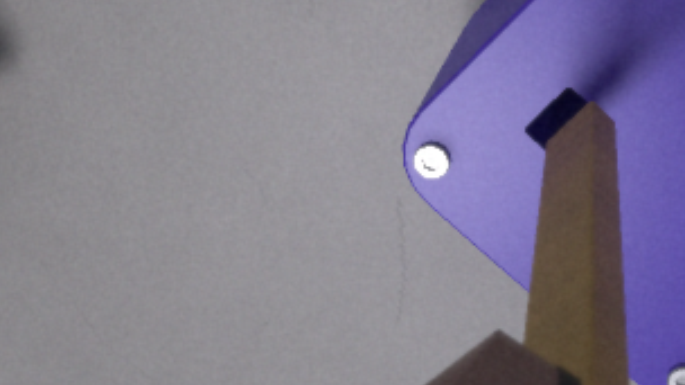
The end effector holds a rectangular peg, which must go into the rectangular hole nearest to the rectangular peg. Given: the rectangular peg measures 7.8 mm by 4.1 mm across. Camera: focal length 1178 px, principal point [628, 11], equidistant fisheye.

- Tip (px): [580, 134]
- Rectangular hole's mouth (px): [559, 120]
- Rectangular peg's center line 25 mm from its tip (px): [577, 216]
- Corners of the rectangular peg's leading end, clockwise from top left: [544, 144], [592, 99], [617, 123], [569, 168]
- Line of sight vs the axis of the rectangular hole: 21 deg
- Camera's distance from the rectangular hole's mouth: 14.4 cm
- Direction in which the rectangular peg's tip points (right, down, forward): [-0.03, -0.22, 0.98]
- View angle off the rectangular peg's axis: 19 deg
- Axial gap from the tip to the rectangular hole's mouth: 7 mm
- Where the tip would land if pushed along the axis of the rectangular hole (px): [584, 112]
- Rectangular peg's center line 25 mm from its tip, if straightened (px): [564, 227]
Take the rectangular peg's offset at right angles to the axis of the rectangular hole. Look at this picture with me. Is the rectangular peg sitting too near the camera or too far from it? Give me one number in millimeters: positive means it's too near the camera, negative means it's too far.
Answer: +2 mm
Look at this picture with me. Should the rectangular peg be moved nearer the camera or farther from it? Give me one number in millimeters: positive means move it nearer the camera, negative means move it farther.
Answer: -2 mm
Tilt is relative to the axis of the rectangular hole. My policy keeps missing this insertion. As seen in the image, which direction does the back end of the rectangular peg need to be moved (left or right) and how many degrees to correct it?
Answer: Left, 2 degrees
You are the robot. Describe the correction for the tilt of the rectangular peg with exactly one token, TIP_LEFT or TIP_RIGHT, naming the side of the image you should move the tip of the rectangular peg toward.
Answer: TIP_RIGHT
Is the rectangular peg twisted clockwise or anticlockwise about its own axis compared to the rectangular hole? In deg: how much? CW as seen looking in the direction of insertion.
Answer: 1 deg clockwise
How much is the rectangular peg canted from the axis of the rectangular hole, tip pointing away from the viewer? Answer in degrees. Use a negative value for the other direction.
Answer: +3
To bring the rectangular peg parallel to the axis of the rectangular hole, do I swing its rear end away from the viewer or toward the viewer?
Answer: Away
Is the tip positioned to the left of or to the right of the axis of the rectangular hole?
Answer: Right
